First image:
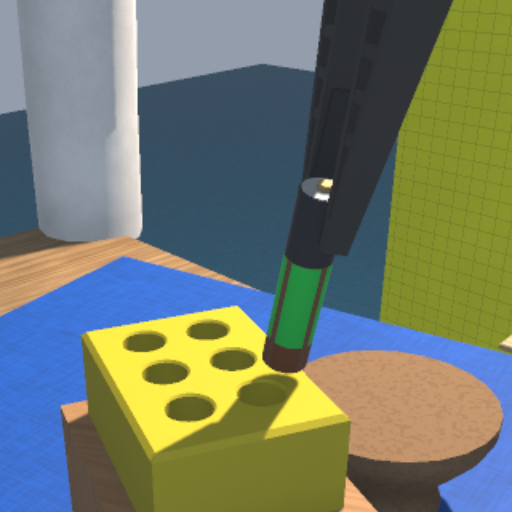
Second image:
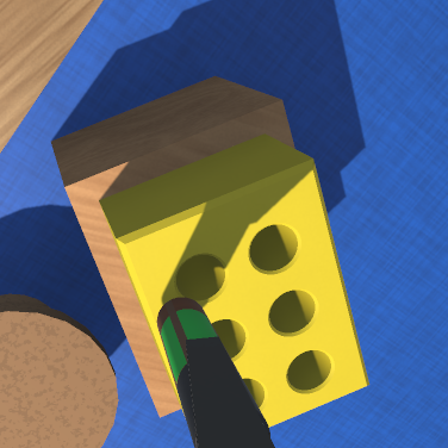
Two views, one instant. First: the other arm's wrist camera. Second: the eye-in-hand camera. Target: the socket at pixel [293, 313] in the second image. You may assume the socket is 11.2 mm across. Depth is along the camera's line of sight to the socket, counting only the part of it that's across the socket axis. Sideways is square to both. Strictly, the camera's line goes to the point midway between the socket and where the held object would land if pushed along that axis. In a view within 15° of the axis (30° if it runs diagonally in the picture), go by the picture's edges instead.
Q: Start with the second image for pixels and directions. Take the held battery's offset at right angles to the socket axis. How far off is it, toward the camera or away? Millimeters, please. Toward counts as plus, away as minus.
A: +19.1 mm
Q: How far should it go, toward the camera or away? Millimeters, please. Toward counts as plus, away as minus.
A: -19.1 mm
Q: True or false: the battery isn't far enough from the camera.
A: True
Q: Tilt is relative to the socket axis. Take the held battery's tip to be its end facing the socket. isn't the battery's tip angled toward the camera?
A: no
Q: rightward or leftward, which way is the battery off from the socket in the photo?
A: leftward
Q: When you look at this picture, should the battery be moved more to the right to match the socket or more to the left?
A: right
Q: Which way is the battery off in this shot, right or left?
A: It's off to the left.
